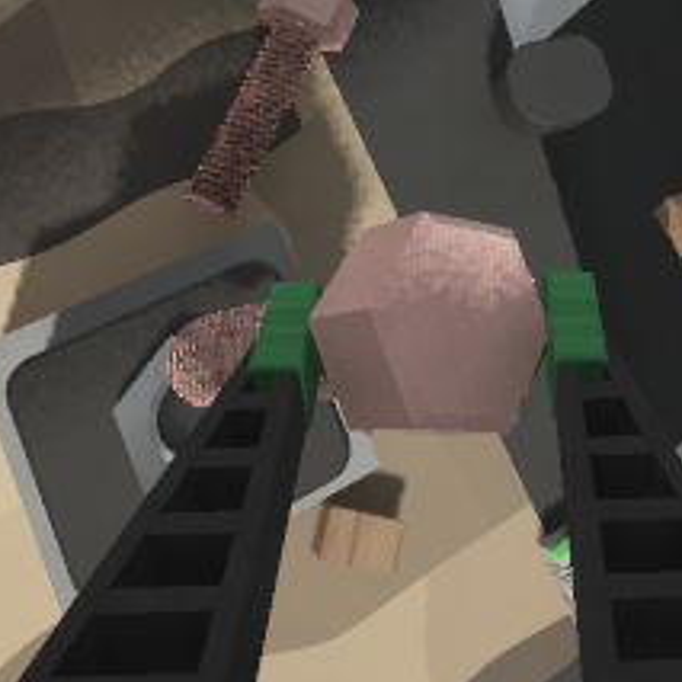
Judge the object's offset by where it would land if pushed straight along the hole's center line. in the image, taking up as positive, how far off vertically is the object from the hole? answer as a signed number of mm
+12.2 mm
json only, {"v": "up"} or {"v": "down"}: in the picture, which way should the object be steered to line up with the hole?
{"v": "down"}
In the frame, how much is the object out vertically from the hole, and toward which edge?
12.2 mm, toward the top edge
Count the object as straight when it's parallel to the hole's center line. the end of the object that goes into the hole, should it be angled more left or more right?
right
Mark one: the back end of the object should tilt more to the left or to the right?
left
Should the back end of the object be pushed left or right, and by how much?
Left, 21.8°
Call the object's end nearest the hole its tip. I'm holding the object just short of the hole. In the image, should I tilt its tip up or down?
Up
